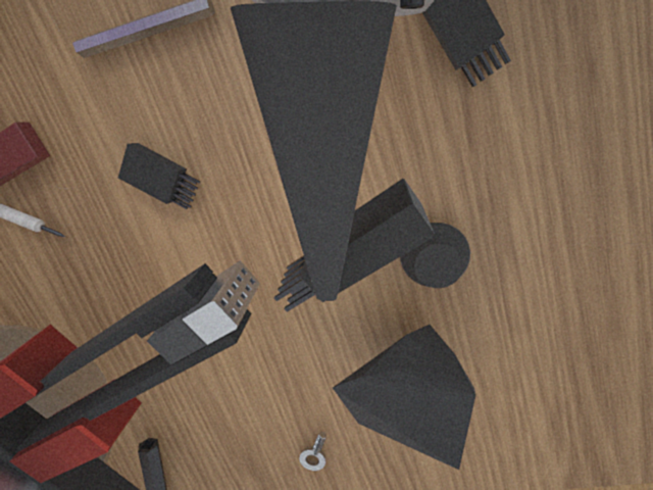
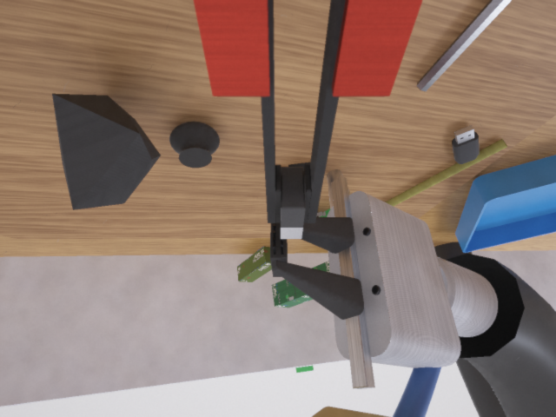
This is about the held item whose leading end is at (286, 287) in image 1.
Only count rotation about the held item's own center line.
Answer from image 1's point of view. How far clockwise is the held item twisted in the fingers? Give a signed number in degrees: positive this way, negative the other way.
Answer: 0

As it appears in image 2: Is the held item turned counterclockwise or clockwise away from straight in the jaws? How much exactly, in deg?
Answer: 0 degrees
